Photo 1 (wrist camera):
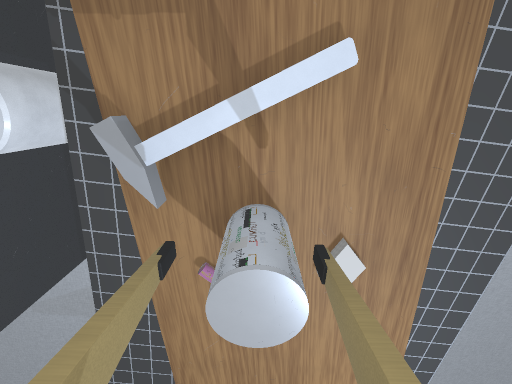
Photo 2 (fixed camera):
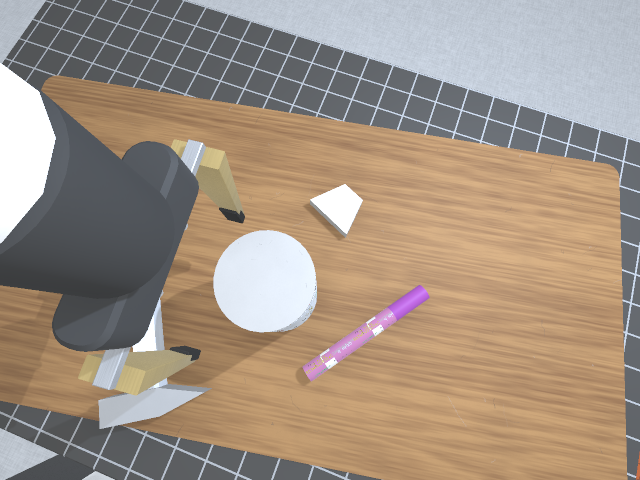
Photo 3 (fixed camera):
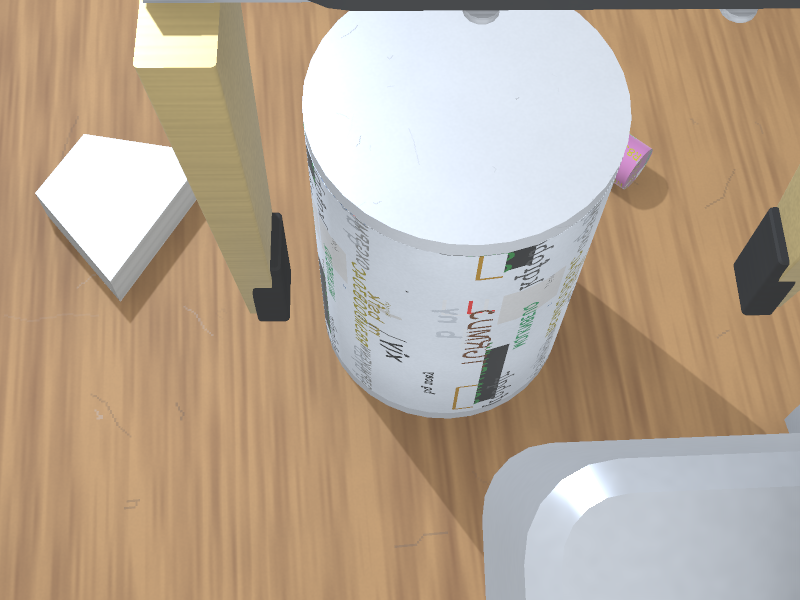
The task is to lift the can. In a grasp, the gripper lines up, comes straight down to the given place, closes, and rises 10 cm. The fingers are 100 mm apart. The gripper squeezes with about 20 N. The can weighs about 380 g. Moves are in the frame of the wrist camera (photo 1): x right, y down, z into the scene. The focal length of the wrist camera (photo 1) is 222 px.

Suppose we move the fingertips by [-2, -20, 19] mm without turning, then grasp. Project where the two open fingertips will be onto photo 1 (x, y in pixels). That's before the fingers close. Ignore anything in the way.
[182, 218] and [305, 221]

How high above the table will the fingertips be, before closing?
68 mm

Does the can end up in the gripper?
No.

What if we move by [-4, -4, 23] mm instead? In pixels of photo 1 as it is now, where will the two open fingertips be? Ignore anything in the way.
[180, 236] and [300, 239]

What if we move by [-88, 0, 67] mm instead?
[113, 231] and [210, 234]

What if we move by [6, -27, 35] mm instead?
[196, 207] and [309, 210]

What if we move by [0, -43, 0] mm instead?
[176, 189] and [313, 192]
